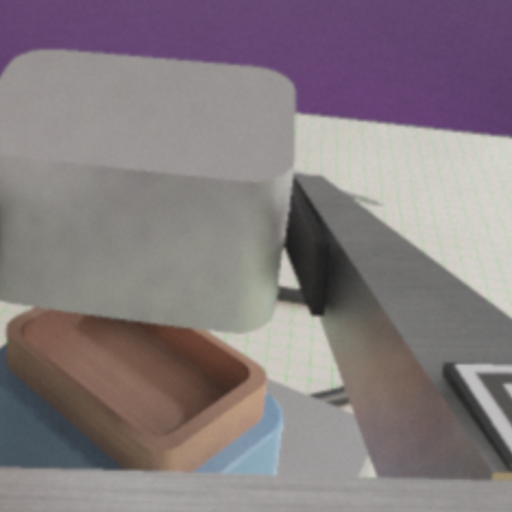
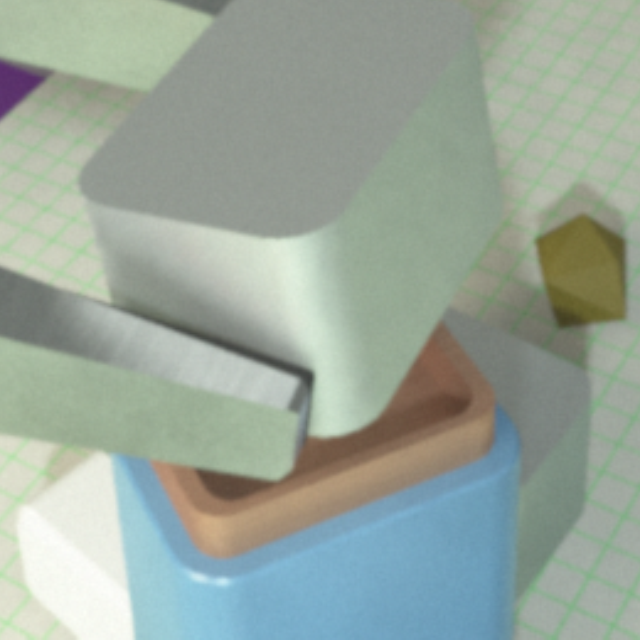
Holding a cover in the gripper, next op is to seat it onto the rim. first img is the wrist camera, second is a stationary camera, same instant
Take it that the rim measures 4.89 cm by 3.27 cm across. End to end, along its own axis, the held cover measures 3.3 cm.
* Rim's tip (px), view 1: (131, 349)
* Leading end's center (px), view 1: (135, 249)
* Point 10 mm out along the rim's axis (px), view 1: (133, 308)
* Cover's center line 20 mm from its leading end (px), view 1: (137, 166)
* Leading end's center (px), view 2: (322, 284)
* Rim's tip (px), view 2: (309, 389)
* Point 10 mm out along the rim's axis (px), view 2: (307, 341)
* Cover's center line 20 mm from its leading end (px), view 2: (298, 172)
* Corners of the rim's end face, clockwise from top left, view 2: (118, 371), (402, 269), (508, 407), (202, 526)
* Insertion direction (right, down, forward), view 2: [0.06, 0.84, 0.54]
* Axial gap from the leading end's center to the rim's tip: 22.1 mm
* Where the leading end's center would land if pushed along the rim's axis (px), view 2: (327, 393)
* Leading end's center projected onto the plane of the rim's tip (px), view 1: (132, 340)
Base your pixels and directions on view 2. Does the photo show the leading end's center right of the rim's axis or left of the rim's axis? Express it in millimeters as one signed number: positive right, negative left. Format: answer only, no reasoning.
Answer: 2.6
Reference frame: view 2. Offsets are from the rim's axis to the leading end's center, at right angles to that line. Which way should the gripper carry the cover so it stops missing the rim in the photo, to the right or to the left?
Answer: It should carry it to the left.
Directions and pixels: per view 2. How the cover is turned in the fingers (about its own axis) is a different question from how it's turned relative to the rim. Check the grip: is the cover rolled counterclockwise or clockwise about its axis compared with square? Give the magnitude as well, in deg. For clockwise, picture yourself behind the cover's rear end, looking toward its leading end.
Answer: 9 deg clockwise
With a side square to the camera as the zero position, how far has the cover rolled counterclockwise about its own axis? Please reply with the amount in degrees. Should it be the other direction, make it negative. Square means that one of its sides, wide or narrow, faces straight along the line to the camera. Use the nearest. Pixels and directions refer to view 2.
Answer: -35
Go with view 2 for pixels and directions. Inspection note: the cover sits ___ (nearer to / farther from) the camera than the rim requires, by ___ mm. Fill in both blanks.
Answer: Nearer to, 1.0 mm
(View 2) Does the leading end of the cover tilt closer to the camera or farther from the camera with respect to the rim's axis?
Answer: Closer
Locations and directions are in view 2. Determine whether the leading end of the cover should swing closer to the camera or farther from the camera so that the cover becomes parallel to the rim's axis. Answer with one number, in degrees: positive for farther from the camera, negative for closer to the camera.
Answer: 4
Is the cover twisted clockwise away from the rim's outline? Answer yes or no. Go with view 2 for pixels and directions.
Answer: No
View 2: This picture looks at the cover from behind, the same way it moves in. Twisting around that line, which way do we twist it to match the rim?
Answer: Clockwise.
